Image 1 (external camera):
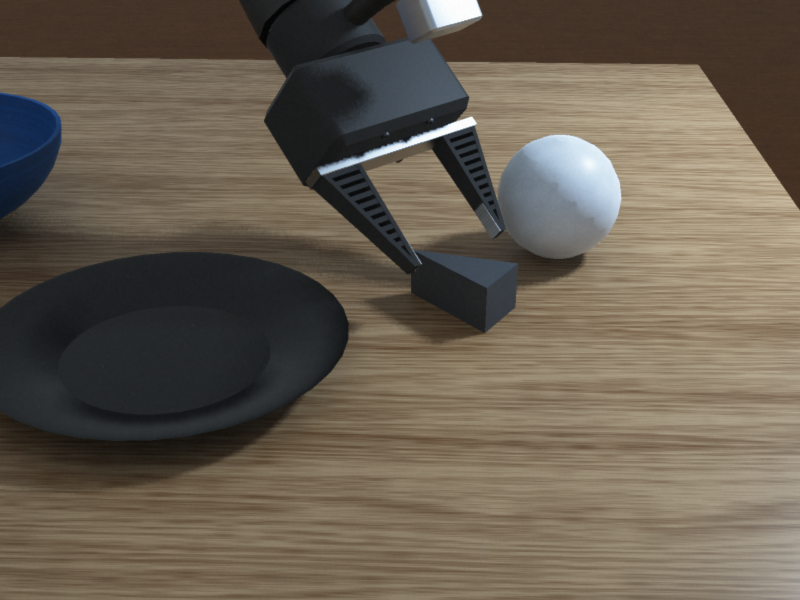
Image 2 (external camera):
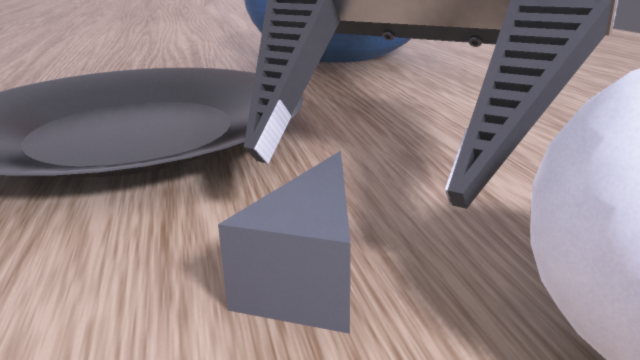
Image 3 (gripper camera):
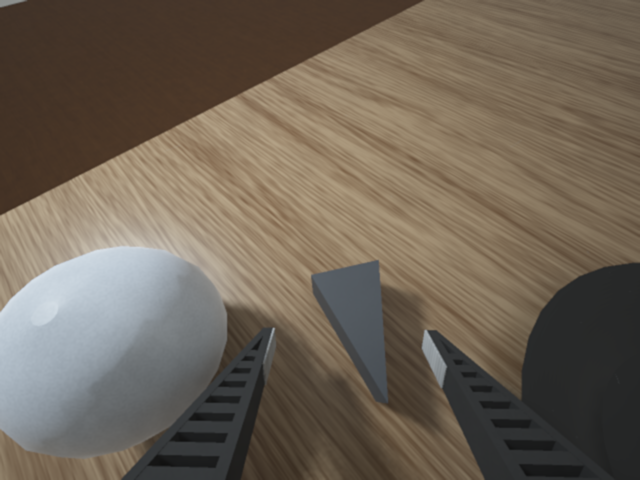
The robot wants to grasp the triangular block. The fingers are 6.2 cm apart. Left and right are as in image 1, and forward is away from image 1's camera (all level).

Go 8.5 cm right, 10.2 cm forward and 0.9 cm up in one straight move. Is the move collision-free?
No
